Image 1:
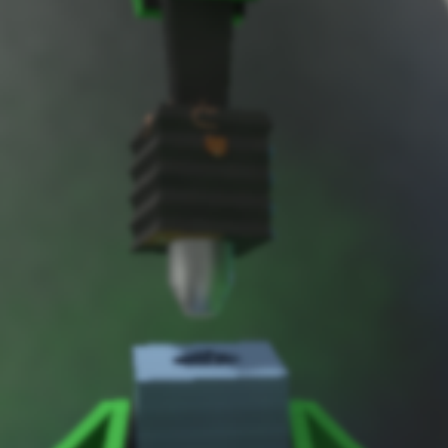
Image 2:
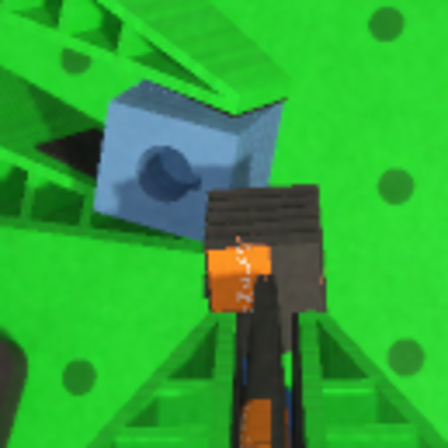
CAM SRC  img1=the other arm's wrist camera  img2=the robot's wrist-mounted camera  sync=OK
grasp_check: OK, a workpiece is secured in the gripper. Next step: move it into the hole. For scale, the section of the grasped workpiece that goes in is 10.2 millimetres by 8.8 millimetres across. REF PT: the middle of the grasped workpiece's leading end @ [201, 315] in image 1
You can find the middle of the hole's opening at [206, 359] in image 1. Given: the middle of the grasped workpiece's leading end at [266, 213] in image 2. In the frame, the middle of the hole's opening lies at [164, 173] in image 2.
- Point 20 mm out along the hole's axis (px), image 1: [203, 200]
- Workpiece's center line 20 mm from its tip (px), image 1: [199, 174]
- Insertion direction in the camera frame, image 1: [0.02, 1.00, 0.09]
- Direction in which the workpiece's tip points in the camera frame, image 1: [0.01, 0.98, -0.22]
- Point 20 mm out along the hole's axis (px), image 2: [111, 215]
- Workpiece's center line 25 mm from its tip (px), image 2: [267, 291]
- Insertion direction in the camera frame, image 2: [0.27, -0.25, 0.93]
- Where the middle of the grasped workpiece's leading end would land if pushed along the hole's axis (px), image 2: [272, 207]
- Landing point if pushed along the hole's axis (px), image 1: [201, 334]
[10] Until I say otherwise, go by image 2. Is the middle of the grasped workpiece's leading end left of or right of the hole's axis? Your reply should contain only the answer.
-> Right
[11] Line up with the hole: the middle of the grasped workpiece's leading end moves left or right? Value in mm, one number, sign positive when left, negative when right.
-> 16.9
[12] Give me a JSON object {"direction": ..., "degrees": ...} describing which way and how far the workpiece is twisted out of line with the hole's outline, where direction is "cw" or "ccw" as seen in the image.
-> {"direction": "ccw", "degrees": 14}
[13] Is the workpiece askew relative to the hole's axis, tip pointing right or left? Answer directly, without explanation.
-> Left
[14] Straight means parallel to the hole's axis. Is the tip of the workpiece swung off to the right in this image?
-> No.
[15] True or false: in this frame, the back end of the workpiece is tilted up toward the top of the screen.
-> False
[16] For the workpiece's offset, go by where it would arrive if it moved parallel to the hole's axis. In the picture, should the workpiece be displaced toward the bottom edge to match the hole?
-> No
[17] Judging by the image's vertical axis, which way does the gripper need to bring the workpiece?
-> Up
